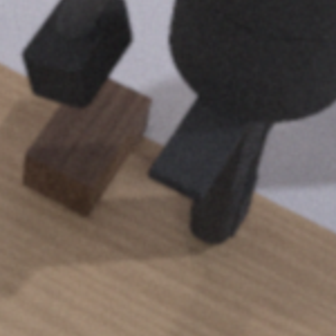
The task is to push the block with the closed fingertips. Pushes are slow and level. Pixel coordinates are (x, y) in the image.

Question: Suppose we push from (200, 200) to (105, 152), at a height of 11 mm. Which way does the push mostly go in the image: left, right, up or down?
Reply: left

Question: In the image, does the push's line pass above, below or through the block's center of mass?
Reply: Through it

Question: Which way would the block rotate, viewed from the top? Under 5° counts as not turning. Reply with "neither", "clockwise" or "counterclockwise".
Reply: neither
